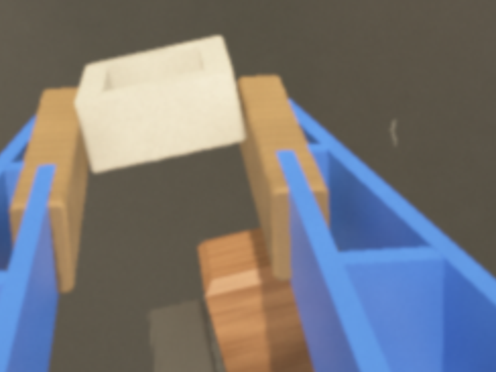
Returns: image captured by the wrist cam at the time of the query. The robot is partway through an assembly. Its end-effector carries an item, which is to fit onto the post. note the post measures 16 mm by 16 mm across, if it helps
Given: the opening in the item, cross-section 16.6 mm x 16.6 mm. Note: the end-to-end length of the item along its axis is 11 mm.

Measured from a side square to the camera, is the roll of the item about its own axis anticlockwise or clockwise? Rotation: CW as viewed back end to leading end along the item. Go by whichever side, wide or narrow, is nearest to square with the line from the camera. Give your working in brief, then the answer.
Across its leading end, its midline runs from (96, 147) to (240, 116)
Square to the camera, that would run from (96, 149) to (240, 115)
So it's rolled about 4° clockwise
=> clockwise
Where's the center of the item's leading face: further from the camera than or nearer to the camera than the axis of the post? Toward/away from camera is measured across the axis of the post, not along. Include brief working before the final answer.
Leading end at (168, 132), post at (242, 251)
Gap along the axis ≈ 26.8 mm
Pushed straight on, it lands at (206, 268)
Its miss has a component of 6.7 px nearer to the camera
Scale that way ≈ 3.15 px/mm
Offset = 6.7 / 3.15 = 2.1 mm
=> nearer
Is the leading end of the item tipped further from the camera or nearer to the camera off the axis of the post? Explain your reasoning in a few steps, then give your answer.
Leading end at (168, 132)
10 mm back along its center line: (155, 75)
If it were straight, that would be at (153, 78)
The difference has a component of 2.1 px further from the camera
At about 2.1 px/mm, that's 2.1 / 2.1 = 1.0 mm
Its back end leans asin(1.0 / 10) = 6° that way, so its leading end points nearer to the camera
=> nearer
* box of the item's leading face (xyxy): [91, 95, 247, 174]
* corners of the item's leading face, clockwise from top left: (101, 124), (234, 95), (247, 140), (91, 174)
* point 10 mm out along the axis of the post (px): (229, 202)
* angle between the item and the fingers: 95 degrees
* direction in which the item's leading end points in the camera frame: [0.23, 0.96, 0.15]
